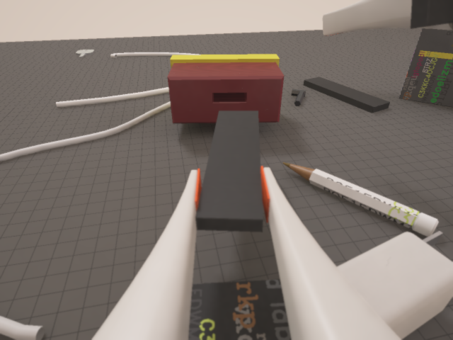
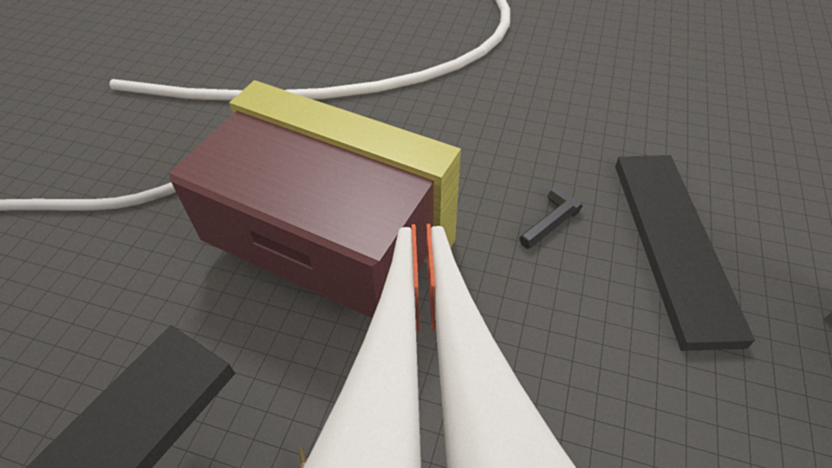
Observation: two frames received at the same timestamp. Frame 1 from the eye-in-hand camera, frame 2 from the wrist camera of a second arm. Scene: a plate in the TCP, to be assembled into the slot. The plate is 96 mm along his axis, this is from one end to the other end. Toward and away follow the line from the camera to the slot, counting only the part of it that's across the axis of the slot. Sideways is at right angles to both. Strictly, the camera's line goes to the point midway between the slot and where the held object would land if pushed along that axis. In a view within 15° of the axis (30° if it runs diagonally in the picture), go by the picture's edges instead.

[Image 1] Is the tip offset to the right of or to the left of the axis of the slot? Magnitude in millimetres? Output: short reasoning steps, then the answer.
Tip at [238, 115], slot at [229, 97]
Gap along the axis ≈ 42.9 mm
Pushed straight in, it lands at [235, 92]
Its miss has a component of 6.1 px to the right
Scale that way ≈ 1.33 px/mm
Offset = 6.1 / 1.33 = 4.6 mm
=> 4.6 mm right
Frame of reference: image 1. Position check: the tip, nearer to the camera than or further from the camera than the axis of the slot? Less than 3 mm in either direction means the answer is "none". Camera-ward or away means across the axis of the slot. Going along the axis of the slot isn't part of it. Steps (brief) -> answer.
Image 1: tip at [238, 115], slot at [229, 97]
Image 2: tip at [203, 348], slot at [279, 249]
Let g be the gap along the axis, d the offset away from image 1's camera, and s the offset to the right in image 1
s ≈ 4.6 mm
In image 1 it looks 11.4 mm out along the axis: 0.35 g + 0.94 d - 0.03 s = 11.4
In image 2 it looks 36.8 mm out along the axis: 0.91 g + 0.32 d - 0.26 s = 36.8
Solving: g = 43.1 mm, d = -3.8 mm
=> nearer
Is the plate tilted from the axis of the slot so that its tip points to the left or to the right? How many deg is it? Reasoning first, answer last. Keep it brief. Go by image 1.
Tip at [238, 115]
50 mm back along its center line: [234, 157]
If it were straight, that would be at [244, 157]
The difference has a component of 9.4 px to the left
At about 2.03 px/mm, that's 9.4 / 2.03 = 4.6 mm
Its back end leans asin(4.6 / 50) = 5° that way, so its tip points to the right
=> 5 degrees right
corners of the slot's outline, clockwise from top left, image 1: [212, 93], [246, 93], [246, 102], [213, 102]
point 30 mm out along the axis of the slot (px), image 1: [231, 113]
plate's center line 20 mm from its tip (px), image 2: [150, 403]
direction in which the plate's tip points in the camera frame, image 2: [0.54, -0.66, 0.52]
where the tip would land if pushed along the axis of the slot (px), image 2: [287, 246]
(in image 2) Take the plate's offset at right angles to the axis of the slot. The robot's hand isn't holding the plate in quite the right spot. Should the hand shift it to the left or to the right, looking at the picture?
It should shift it to the left.
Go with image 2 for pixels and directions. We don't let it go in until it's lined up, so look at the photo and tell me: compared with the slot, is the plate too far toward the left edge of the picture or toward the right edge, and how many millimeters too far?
Toward the right edge, 1.2 mm
